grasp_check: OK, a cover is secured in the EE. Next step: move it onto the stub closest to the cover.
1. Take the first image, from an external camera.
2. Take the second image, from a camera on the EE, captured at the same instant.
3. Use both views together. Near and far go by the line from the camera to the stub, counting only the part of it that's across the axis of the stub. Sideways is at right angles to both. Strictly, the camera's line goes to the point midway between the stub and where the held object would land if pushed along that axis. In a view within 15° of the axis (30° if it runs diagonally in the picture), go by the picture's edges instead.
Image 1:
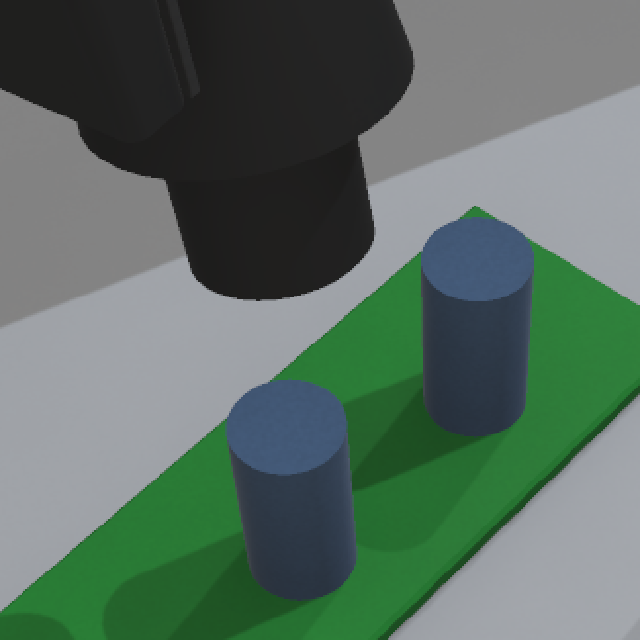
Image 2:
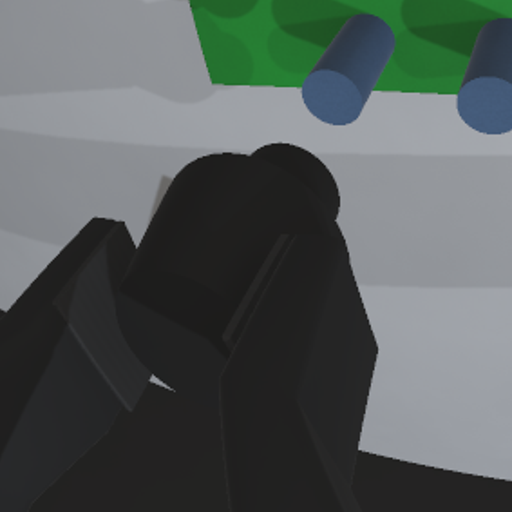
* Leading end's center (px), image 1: [281, 246]
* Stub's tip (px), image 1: [286, 426]
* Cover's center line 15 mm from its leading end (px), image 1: [253, 122]
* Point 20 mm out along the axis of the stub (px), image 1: [272, 314]
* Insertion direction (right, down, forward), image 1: [0.00, 0.50, 0.86]
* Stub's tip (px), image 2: [331, 98]
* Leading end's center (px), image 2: [289, 192]
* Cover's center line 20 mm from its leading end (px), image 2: [249, 252]
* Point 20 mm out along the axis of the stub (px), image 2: [298, 154]
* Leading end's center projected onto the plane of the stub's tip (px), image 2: [339, 102]
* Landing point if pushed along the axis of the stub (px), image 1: [301, 421]

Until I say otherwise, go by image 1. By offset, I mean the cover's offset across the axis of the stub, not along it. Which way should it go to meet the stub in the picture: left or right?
Left

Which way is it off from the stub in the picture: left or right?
Right

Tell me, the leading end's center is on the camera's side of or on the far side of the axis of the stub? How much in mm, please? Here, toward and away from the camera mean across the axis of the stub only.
0.5 mm to the far side

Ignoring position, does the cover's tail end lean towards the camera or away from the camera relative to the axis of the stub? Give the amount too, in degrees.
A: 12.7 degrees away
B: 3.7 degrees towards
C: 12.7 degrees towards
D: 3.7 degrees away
A

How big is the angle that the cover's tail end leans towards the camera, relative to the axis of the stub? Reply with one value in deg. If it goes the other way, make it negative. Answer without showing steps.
-12.7

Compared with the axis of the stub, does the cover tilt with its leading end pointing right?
Yes

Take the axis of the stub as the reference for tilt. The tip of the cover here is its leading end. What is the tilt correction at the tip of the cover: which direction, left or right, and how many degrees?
Left, 5.8°

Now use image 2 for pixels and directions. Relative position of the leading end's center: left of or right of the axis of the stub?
Right

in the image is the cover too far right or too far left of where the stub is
too far right
